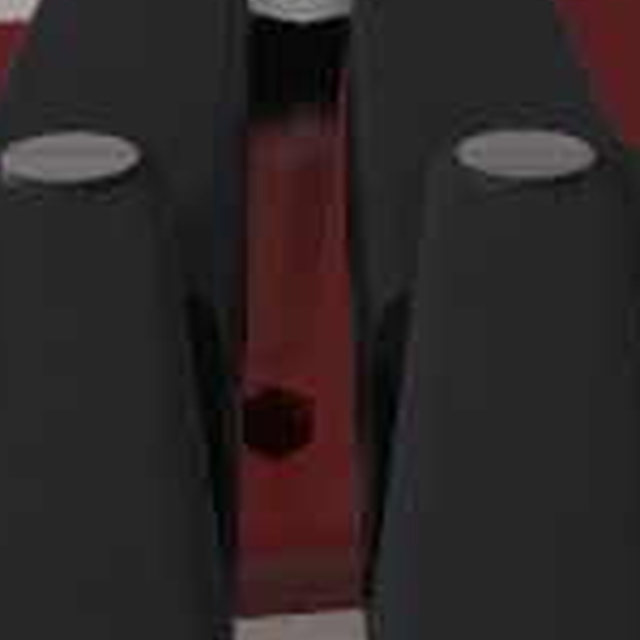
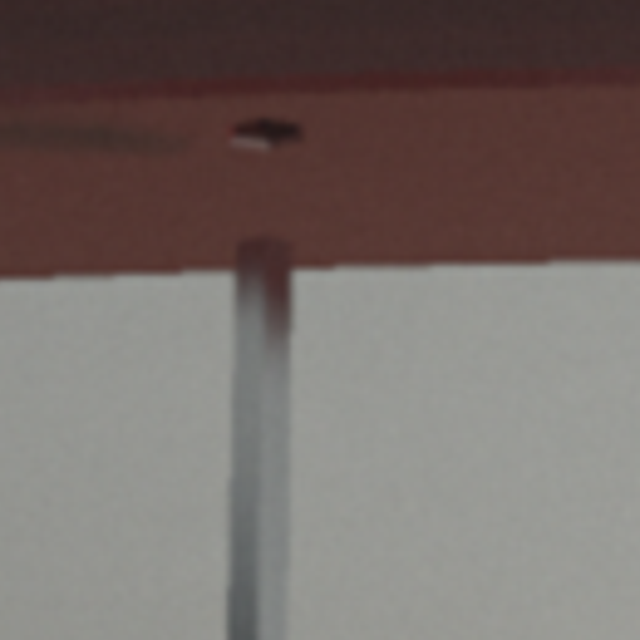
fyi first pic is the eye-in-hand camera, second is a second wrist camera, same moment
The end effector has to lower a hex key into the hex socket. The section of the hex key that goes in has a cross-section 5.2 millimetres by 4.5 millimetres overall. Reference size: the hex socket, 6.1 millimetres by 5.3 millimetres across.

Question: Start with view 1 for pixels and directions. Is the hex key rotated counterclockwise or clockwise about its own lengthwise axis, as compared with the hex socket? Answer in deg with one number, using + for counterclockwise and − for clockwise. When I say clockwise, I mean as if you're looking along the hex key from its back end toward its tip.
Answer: -4
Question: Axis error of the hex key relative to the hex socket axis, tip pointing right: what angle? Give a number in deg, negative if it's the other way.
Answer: -1
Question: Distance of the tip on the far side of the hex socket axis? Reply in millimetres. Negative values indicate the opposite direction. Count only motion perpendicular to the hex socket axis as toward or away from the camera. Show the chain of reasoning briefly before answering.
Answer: View 1: tip at (277, 334), hex socket at (277, 418)
View 2: tip at (264, 249), hex socket at (264, 134)
Let g be the gap along the axis, d the offset away from view 1's camera, and s the offset to the right in view 1
s ≈ 0.1 mm
In view 1 it looks 5.6 mm out along the axis: 0.47 g + 0.88 d = 5.6
In view 2 it looks 9.3 mm out along the axis: 0.93 g + 0.36 d = 9.3
Solving: g = 9.5 mm, d = 1.3 mm
Final answer: 1.3
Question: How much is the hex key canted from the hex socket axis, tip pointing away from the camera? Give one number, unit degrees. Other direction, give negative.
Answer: 16
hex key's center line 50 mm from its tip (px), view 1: (293, 92)
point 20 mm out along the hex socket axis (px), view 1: (274, 269)
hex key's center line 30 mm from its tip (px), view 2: (258, 585)
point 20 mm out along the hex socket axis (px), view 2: (266, 372)
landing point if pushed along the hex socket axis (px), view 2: (263, 139)
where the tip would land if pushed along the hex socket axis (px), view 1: (278, 402)
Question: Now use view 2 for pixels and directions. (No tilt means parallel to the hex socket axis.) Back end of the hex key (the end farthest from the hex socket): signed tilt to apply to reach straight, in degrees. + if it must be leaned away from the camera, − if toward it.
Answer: 16°
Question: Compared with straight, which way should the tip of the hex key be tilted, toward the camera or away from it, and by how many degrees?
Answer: Toward the camera, 16°
